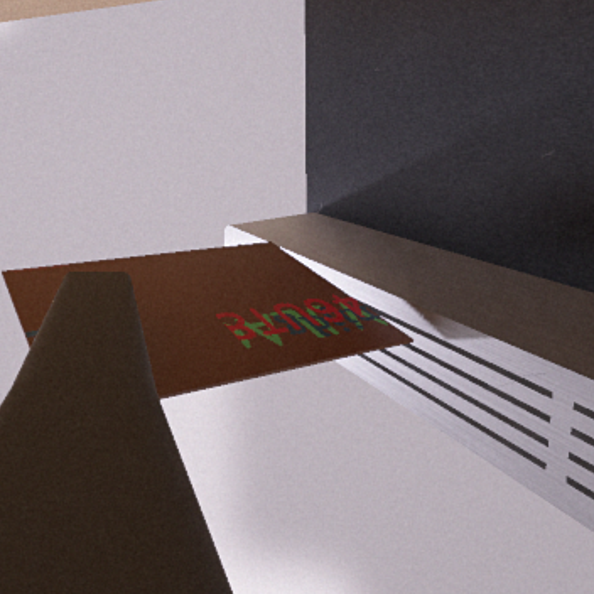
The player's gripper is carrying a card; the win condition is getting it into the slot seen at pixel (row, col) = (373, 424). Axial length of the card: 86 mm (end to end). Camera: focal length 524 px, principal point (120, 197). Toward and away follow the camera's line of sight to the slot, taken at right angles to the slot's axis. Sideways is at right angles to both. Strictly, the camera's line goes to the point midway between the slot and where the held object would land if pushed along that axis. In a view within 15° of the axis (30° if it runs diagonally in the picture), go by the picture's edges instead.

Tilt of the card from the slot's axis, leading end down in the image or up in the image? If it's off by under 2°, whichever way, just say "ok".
ok
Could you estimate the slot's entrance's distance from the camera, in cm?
14.8 cm
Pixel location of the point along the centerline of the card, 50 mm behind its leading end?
(171, 308)
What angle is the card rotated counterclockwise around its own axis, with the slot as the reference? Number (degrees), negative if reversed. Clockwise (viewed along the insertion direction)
-12
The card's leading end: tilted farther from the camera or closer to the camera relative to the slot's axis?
farther
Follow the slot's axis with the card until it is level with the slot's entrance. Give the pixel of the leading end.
(342, 281)
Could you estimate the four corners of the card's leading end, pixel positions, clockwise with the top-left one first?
(274, 243), (409, 335), (408, 338), (273, 245)
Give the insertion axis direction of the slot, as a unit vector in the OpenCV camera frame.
[0.95, -0.12, 0.28]
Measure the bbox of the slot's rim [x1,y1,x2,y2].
[345, 326, 543, 444]
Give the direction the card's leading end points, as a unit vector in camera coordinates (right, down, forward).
[0.93, -0.06, 0.37]
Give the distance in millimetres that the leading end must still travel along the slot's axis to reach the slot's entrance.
3.9 mm
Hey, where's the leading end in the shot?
(331, 283)
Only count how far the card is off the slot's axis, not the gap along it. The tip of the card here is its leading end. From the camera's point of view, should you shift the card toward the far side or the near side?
The near side
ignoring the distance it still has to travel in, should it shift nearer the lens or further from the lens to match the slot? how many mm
nearer the lens, 16.5 mm
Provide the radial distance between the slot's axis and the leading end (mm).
30.9 mm
